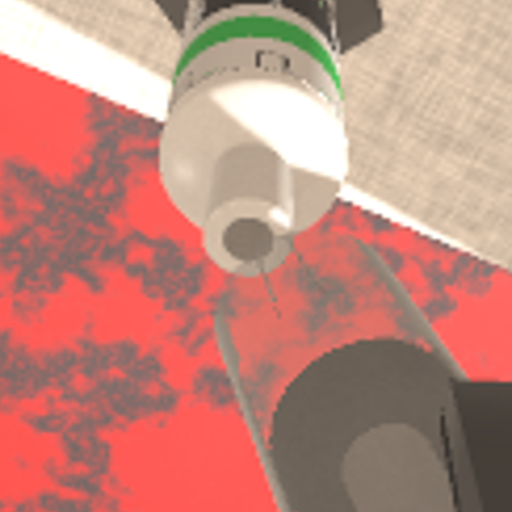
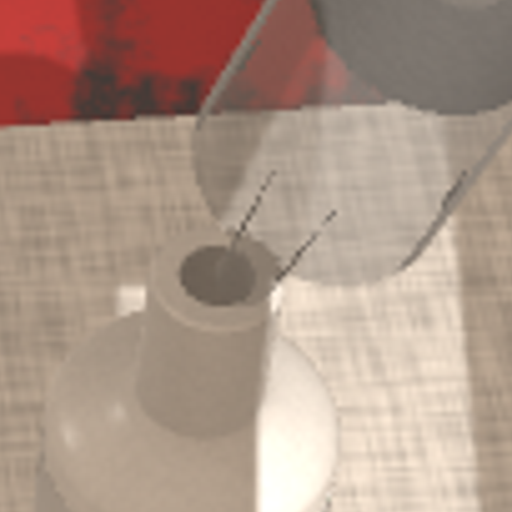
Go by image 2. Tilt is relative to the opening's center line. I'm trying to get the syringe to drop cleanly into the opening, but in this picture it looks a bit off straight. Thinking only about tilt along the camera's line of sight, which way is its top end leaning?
Toward the camera
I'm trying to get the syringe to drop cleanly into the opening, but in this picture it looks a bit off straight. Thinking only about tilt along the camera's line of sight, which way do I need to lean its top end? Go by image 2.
Away from the camera
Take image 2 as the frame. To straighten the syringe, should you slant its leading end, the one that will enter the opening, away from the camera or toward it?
toward
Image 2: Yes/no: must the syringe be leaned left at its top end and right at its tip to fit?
yes
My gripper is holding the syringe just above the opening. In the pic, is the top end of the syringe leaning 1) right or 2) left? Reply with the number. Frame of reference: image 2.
1
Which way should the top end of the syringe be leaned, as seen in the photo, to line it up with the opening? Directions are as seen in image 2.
Left
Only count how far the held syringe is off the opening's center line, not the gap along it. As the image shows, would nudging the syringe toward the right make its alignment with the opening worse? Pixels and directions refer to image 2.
Yes
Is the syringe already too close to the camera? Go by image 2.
Yes
